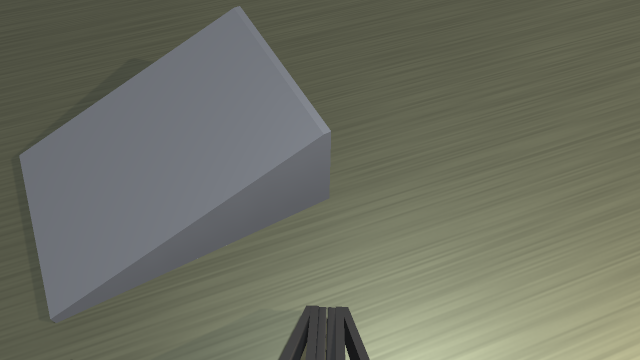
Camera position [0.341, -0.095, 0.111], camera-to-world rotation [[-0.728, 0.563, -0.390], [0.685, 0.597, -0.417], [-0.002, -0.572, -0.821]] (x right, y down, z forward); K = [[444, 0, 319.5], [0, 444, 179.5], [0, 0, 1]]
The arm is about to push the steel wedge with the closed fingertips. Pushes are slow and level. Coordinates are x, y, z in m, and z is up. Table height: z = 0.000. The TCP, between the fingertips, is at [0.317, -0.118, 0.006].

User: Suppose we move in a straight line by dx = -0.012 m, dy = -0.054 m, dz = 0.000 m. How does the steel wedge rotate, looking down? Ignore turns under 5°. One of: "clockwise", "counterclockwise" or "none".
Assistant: counterclockwise

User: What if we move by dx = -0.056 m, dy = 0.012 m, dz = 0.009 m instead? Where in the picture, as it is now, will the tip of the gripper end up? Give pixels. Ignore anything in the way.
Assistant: [516, 191]

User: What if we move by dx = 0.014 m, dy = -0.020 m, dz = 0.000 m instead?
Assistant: [229, 297]
